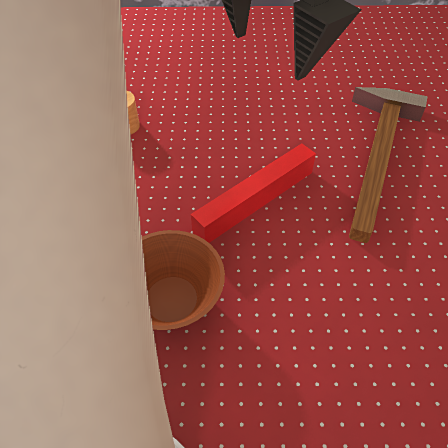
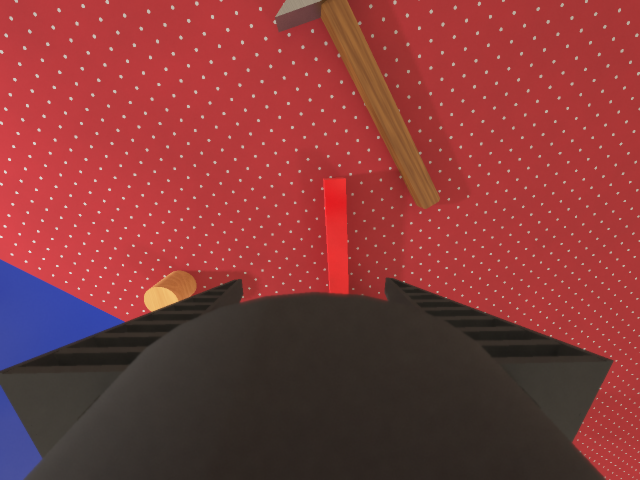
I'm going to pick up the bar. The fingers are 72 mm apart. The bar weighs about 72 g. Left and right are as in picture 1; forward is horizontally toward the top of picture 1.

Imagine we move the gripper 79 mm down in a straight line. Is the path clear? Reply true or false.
true
